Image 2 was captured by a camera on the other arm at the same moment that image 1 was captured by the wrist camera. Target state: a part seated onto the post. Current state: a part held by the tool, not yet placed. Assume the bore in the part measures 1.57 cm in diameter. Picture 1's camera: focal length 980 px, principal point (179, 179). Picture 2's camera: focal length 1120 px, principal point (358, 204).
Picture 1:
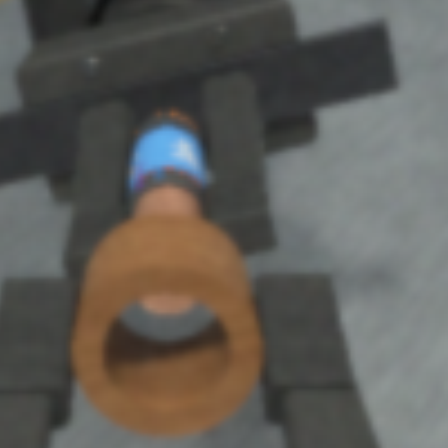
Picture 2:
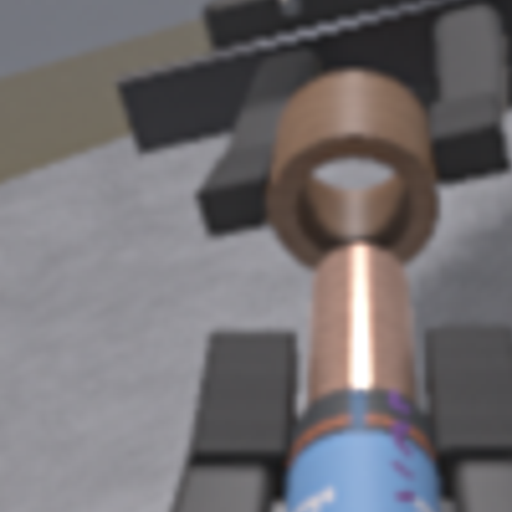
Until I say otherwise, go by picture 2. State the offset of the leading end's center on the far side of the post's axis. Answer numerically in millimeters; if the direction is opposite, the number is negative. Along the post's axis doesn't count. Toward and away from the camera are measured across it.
-3.4
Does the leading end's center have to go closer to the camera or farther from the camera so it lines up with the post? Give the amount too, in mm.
3.4 mm farther
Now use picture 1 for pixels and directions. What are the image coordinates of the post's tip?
(168, 279)
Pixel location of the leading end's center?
(167, 289)
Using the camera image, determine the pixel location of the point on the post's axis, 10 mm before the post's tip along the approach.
(168, 308)
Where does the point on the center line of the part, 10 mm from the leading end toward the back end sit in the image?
(167, 321)
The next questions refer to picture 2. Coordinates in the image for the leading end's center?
(354, 211)
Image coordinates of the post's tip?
(360, 282)
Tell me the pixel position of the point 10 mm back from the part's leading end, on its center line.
(353, 174)
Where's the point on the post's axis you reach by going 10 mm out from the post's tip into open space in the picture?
(360, 239)
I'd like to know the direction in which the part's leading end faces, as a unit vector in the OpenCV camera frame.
[0.01, 0.52, -0.85]
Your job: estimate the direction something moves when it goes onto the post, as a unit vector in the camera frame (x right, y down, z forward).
[0.01, 0.52, -0.85]
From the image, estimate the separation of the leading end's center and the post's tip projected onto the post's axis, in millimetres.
11.5
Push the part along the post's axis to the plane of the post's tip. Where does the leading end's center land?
(354, 259)
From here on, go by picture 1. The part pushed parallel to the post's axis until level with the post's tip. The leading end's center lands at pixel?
(167, 258)
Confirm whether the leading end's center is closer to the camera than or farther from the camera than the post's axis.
closer
